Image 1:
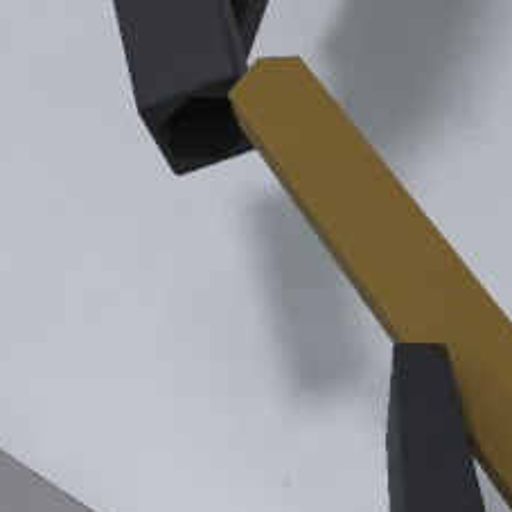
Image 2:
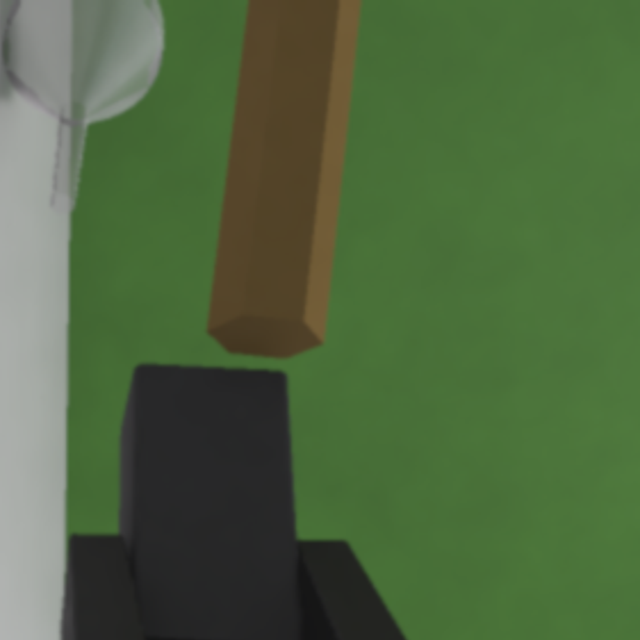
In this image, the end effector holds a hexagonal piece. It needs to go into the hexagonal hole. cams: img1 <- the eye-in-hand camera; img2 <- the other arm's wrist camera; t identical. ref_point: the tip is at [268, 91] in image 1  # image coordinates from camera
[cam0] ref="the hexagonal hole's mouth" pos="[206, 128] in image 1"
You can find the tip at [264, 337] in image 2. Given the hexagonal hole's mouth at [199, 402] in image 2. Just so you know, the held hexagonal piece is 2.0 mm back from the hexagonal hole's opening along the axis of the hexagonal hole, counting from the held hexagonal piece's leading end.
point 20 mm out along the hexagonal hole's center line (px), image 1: [233, 235]
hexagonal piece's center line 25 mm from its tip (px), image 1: [350, 199]
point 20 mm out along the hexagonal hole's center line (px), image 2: [197, 275]
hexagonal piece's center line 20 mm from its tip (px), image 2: [283, 181]
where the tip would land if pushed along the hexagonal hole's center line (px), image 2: [265, 351]
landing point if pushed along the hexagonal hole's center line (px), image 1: [265, 81]
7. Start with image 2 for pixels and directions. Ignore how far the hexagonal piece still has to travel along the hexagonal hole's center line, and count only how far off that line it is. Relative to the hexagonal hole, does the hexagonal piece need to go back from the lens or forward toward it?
Back from the lens, 9.6 mm.
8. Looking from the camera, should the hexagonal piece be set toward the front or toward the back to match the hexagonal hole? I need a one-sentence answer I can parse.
It should be set toward the back.
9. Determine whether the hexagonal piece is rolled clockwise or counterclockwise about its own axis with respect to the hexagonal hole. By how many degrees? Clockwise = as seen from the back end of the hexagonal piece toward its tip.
3.3° clockwise
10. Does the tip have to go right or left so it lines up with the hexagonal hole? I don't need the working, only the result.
left
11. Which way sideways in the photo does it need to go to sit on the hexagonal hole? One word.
left
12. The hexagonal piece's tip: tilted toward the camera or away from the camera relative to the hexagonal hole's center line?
away
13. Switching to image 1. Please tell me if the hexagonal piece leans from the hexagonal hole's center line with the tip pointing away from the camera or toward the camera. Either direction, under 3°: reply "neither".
away
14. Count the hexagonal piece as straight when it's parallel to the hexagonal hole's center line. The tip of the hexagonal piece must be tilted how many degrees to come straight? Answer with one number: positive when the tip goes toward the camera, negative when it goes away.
+6.9°
